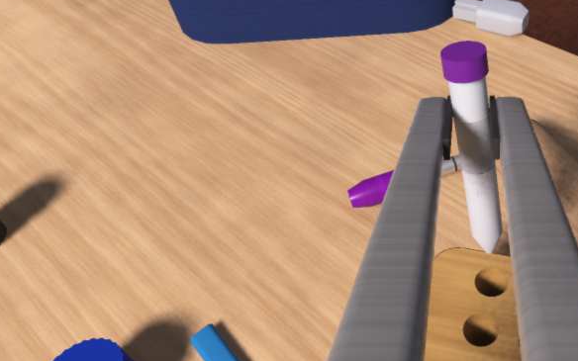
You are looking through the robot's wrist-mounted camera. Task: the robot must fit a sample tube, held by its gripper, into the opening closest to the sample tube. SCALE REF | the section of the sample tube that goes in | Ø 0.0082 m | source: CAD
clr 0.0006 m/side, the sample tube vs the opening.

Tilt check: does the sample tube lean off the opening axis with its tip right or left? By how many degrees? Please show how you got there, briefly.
Tip at x=489, y=250
50 mm back along its center line: x=468, y=88
If it were straight, that would be at x=493, y=104
The difference has a component of 26.1 px left
At about 4.65 px/mm, that's 26.1 / 4.65 = 5.6 mm
Its tail end leans asin(5.6 / 50) = 6° that way, so its tip points right
Answer: 6° right
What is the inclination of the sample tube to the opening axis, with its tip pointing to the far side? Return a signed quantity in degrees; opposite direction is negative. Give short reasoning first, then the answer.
If it were straight, the sample tube would be seen about 37° from end-on
It's seen about 44° from end-on
Its tail end leans 44 - 37 = 7° to the far side, so its tip points to the near side
Answer: -7
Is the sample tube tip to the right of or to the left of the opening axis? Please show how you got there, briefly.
Tip at x=489, y=250, opening at x=491, y=282
Gap along the axis ≈ 13.7 mm
Pushed straight in, it lands at x=488, y=281
Its miss has a component of 2.4 px left
Scale that way ≈ 3.58 px/mm
Offset = 2.4 / 3.58 = 0.7 mm
Answer: left
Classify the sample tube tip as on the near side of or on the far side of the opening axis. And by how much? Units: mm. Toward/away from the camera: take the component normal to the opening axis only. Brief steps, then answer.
Tip at x=489, y=250, opening at x=491, y=282
Gap along the axis ≈ 13.7 mm
Pushed straight in, it lands at x=488, y=281
Its miss has a component of 0.9 px to the far side
Scale that way ≈ 3.11 px/mm
Offset = 0.9 / 3.11 = 0.3 mm
Answer: 0.3 mm to the far side
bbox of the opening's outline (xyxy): [474, 267, 507, 296]
